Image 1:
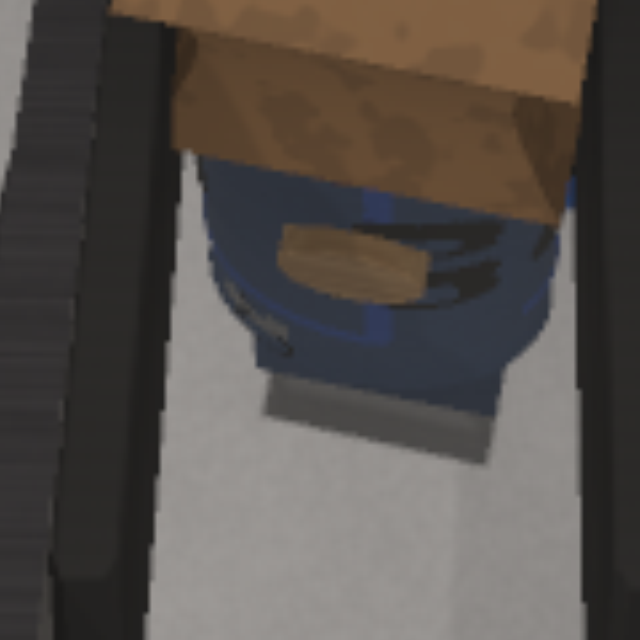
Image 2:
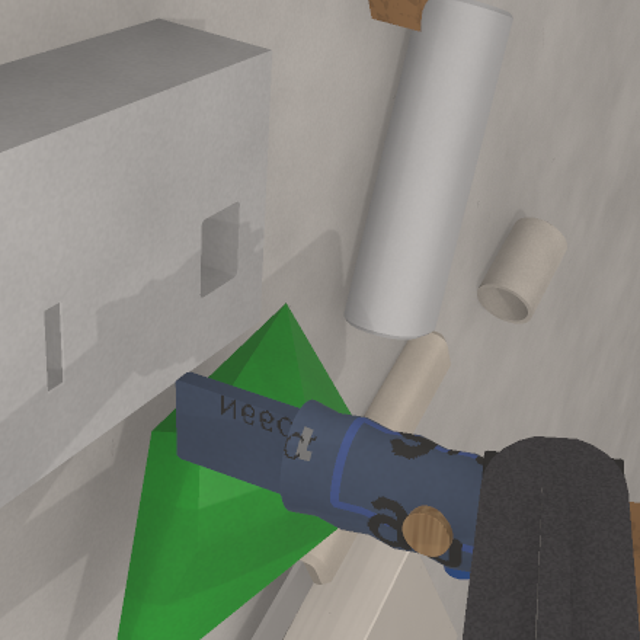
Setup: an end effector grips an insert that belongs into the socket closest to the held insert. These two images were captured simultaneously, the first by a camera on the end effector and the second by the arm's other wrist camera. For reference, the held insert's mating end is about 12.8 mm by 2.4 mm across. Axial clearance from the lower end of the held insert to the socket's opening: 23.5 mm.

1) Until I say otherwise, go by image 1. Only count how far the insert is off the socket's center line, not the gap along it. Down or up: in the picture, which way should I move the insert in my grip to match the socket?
up
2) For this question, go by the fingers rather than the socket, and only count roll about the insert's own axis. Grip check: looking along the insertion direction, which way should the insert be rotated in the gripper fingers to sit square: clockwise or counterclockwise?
Counterclockwise
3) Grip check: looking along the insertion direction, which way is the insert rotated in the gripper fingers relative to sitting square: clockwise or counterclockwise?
Clockwise
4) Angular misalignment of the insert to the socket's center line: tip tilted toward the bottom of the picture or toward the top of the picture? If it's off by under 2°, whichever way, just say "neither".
neither
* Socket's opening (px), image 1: (379, 413)
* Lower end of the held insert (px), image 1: (380, 371)
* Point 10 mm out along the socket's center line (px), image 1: (380, 372)
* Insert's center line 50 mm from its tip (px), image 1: (380, 52)
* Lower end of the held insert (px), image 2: (181, 414)
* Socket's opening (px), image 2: (54, 348)
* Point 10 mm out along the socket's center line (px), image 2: (113, 369)
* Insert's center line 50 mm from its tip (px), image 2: (523, 532)
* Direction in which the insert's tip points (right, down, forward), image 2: [-0.94, -0.27, 0.23]
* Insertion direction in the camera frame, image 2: [-0.93, -0.29, 0.24]
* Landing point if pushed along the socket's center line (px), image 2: (39, 361)
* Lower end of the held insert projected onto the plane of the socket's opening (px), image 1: (377, 467)
